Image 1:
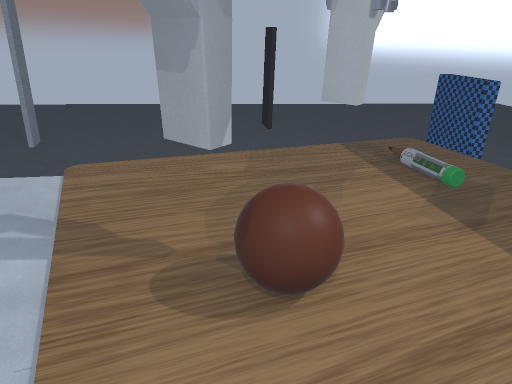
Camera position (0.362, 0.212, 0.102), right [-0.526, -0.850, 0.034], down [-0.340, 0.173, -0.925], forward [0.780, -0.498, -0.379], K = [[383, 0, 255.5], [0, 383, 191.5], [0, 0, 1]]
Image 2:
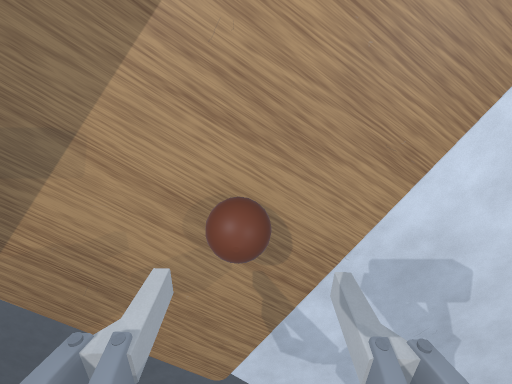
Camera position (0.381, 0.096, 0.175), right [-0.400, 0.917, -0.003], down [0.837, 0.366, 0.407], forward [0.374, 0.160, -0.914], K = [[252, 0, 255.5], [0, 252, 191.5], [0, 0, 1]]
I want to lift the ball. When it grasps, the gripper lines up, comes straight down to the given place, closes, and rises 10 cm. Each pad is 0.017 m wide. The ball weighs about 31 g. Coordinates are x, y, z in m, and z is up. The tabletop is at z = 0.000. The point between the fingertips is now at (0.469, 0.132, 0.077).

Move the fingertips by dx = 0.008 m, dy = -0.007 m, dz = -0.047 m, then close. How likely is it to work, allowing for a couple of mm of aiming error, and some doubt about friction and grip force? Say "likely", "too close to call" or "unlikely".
too close to call
